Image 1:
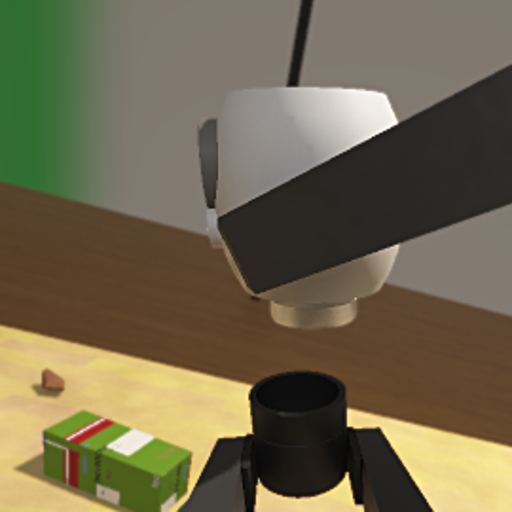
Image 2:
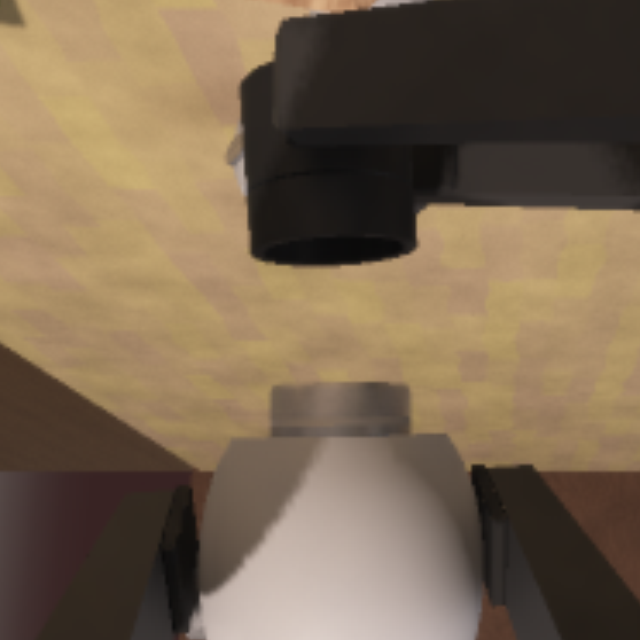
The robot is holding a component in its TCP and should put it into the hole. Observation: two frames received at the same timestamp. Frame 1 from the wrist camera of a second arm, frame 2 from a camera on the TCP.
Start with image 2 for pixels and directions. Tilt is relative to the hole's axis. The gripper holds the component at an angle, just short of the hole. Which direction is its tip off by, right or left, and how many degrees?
Right, 3 degrees
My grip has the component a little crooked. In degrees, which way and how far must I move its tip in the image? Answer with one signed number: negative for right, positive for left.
3°
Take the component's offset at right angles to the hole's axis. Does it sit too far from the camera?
No.
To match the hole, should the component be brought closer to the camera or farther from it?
Farther
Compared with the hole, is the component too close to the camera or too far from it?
Too close
